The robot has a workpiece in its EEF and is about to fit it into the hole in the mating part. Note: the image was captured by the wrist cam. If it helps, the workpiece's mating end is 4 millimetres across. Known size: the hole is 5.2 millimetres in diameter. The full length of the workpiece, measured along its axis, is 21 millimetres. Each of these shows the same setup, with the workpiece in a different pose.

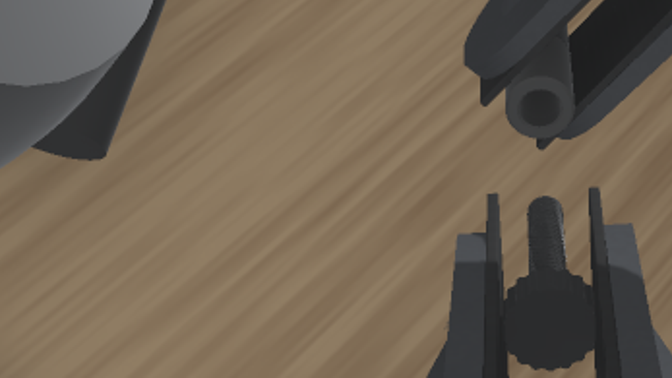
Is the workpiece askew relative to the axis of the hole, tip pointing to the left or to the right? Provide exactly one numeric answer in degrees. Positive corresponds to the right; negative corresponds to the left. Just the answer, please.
0

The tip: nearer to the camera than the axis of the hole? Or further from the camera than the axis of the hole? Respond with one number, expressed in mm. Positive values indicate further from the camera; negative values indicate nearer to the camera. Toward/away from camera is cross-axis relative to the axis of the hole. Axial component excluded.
0.0

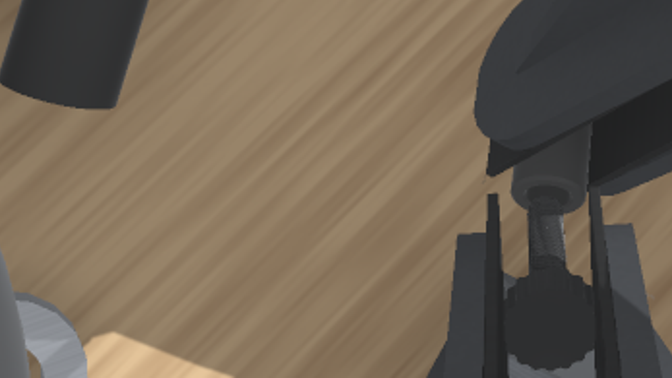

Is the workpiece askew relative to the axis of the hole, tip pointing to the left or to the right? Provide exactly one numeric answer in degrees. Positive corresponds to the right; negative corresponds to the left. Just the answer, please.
-5

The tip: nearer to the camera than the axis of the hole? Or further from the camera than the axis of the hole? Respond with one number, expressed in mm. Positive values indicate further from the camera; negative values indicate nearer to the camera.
-5.1

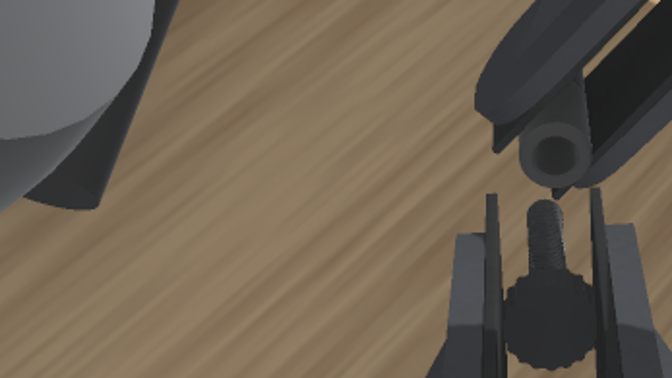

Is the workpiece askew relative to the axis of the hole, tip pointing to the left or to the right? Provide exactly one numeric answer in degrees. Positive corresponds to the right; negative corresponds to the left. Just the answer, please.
0

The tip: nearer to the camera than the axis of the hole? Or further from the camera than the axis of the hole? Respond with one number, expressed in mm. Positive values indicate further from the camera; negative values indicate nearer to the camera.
-0.2

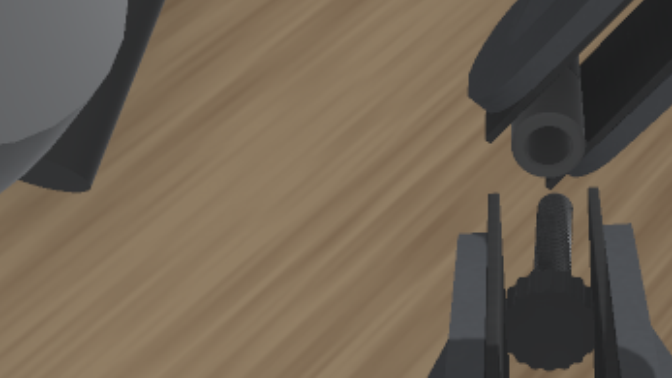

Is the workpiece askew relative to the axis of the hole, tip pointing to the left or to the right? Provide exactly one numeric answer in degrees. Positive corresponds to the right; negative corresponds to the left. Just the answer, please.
+3

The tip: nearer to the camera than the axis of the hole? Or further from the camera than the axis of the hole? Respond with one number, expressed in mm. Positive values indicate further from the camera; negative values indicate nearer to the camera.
+1.1

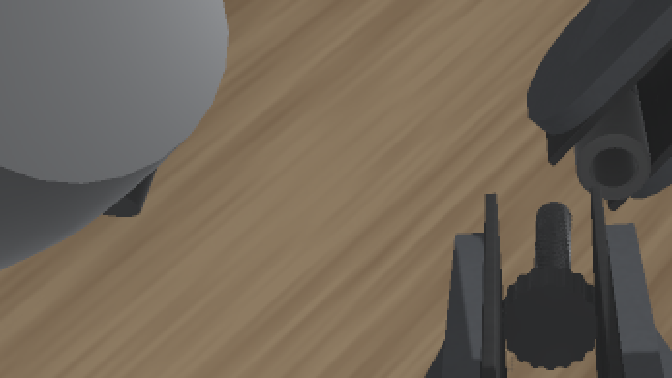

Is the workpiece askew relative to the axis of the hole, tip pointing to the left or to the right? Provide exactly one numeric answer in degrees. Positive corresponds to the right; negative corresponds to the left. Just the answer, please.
+3

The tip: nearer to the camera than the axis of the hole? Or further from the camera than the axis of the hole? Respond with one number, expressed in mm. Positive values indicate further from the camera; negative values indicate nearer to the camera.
+0.2

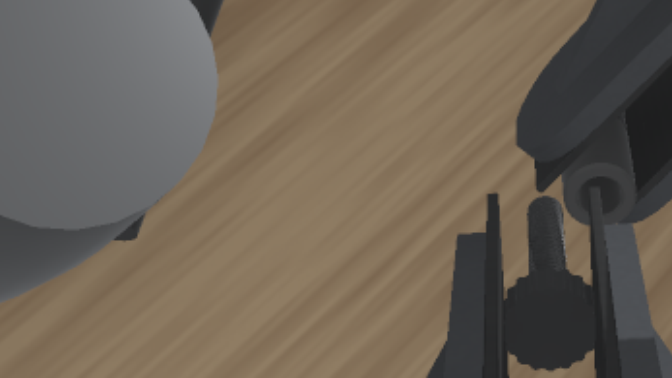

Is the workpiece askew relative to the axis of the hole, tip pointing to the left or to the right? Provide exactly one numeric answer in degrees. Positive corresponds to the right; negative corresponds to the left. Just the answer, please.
0

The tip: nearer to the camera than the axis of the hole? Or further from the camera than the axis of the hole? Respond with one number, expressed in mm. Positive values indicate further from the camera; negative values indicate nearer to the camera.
-5.3

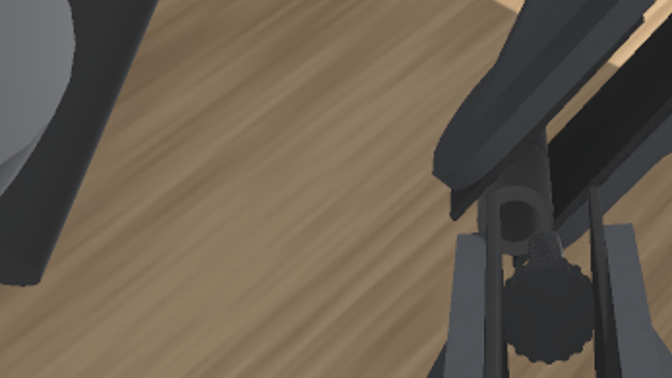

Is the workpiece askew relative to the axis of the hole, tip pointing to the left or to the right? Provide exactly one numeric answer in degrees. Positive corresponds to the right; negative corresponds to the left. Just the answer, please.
+1

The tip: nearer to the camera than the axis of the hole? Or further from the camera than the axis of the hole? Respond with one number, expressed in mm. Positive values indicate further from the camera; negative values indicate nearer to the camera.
+0.3

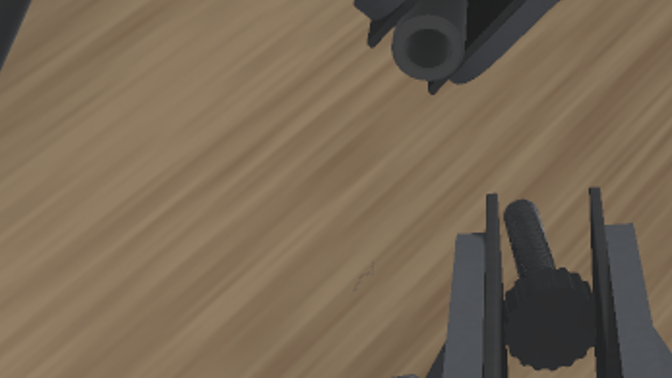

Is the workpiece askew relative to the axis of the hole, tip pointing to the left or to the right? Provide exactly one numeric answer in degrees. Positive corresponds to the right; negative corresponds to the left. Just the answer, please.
-8

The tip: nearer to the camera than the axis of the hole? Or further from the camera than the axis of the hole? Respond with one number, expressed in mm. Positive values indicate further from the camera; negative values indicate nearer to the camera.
+10.2
